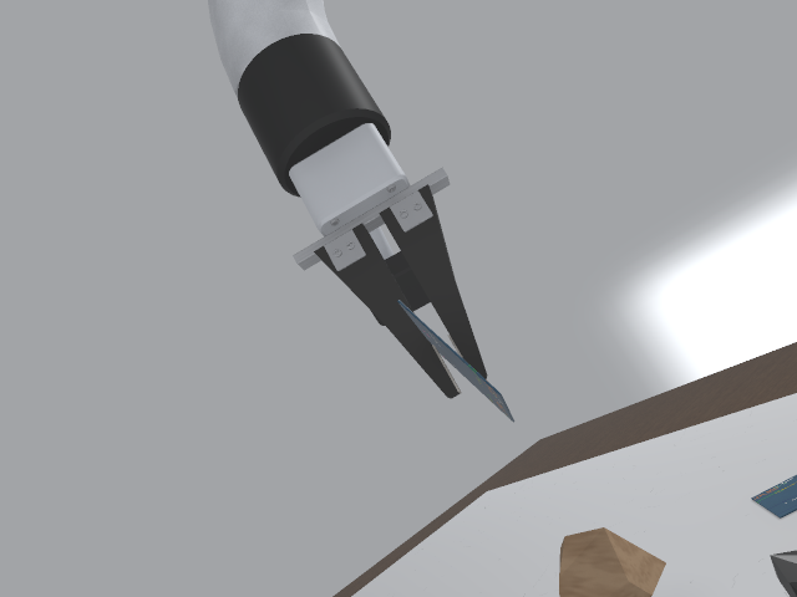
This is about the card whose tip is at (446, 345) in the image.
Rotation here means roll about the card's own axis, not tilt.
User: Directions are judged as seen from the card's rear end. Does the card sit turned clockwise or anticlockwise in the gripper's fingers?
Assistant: Clockwise
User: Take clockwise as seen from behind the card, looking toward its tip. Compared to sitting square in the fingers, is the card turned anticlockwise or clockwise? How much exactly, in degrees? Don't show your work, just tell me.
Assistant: 17 degrees clockwise
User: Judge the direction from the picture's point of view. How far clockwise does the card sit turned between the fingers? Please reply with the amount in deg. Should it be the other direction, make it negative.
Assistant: -17
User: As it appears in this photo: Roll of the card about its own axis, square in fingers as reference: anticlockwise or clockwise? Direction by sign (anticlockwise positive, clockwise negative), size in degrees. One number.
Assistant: 17
